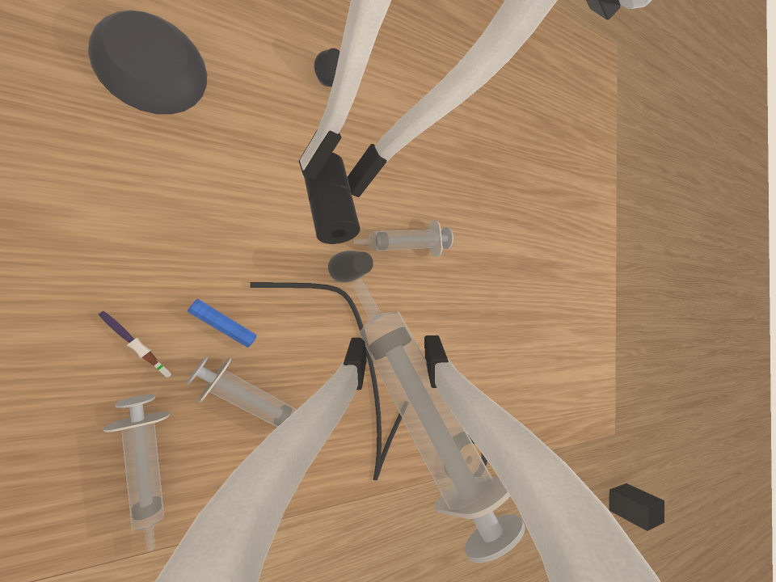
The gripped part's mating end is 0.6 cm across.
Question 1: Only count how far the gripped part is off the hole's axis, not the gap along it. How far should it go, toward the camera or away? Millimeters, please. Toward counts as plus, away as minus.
-3.8 mm
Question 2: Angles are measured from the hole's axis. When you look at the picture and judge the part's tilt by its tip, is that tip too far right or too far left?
The tip is too far left.
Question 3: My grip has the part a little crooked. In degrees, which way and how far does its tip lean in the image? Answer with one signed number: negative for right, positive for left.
14°
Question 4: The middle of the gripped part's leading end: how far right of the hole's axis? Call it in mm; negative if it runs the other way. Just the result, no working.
3.2
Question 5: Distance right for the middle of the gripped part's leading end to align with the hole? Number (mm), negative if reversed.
-3.2
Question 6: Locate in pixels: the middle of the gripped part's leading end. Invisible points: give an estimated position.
[357, 282]
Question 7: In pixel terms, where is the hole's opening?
[338, 233]
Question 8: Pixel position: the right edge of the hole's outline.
[346, 231]
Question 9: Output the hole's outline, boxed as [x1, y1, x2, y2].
[330, 229, 346, 237]
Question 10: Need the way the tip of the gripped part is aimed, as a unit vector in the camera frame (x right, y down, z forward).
[-0.47, -0.84, 0.26]
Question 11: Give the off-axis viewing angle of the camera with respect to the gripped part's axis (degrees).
71°
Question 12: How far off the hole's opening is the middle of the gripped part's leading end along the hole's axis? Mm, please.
27.8 mm
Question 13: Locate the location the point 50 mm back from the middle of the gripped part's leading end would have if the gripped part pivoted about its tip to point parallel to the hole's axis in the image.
[384, 395]
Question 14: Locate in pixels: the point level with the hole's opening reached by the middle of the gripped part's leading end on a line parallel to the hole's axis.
[344, 228]
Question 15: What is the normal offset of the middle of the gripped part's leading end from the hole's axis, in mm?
5.0 mm
